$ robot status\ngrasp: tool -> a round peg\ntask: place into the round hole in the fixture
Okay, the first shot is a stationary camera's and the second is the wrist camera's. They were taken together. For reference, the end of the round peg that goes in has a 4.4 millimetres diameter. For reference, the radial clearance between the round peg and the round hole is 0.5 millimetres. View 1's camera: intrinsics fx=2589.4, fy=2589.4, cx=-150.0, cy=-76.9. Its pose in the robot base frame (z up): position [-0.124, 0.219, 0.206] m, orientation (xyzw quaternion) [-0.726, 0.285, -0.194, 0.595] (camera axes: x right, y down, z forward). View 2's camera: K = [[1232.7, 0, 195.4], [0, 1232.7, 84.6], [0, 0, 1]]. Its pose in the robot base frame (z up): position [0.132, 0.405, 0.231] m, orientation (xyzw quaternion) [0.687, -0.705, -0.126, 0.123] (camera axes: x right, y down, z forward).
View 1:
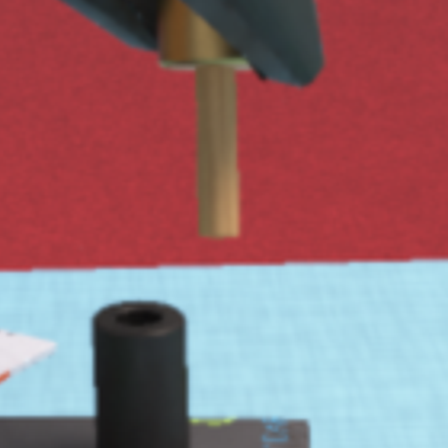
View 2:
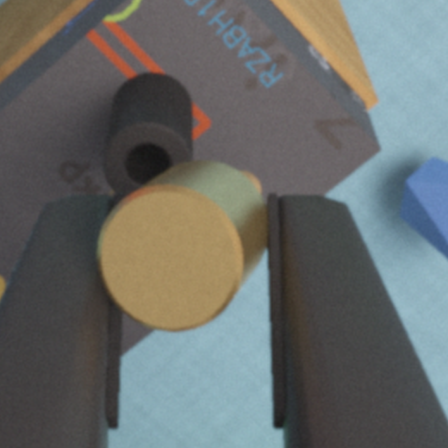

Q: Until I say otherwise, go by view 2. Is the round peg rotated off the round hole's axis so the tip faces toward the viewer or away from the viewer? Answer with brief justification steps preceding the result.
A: Tip at [241, 190]
30 mm back along its center line: [176, 252]
If it were straight, that would be at [254, 338]
The difference has a component of 76.0 px toward the viewer
At about 10.29 px/mm, that's 76.0 / 10.29 = 7.4 mm
Its back end leans asin(7.4 / 30) = 14° that way, so its tip points away from the viewer
=> Away
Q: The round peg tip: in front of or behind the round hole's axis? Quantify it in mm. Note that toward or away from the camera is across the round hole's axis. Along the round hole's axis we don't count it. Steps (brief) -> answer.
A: View 2: tip at [241, 190], round hole at [147, 165]
View 1: tip at [218, 237], round hole at [138, 315]
Let g be the gap along the axis, d the offset away from view 2's camera, and s the offset to the right in view 2
s ≈ 10.7 mm
In view 2 it looks 1.7 mm out along the axis: 0.41 g + 0.91 d - 0.08 s = 1.7
In view 1 it looks 8.3 mm out along the axis: 0.93 g - 0.25 d - 0.26 s = 8.3
Solving: g = 11.3 mm, d = -2.3 mm
=> 2.3 mm in front
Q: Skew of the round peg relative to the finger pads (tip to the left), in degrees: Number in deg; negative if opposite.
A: -13
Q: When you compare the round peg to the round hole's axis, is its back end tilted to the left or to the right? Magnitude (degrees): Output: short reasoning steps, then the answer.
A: Tip at [241, 190]
30 mm back along its center line: [176, 252]
If it were straight, that would be at [254, 338]
The difference has a component of 78.6 px to the left
At about 11.7 px/mm, that's 78.6 / 11.7 = 6.7 mm
Its back end leans asin(6.7 / 30) = 13° that way, so its tip points to the right
=> 13 degrees left
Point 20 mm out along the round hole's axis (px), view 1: [132, 146]
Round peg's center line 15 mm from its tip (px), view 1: [216, 99]
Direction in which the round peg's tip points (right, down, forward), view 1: [0.00, 0.99, -0.12]
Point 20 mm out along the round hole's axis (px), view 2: [140, 245]
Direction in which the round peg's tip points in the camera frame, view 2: [0.22, -0.09, 0.97]
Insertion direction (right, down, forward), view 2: [0.00, -0.35, 0.94]
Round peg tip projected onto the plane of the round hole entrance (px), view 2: [238, 149]
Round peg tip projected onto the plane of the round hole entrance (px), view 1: [221, 334]
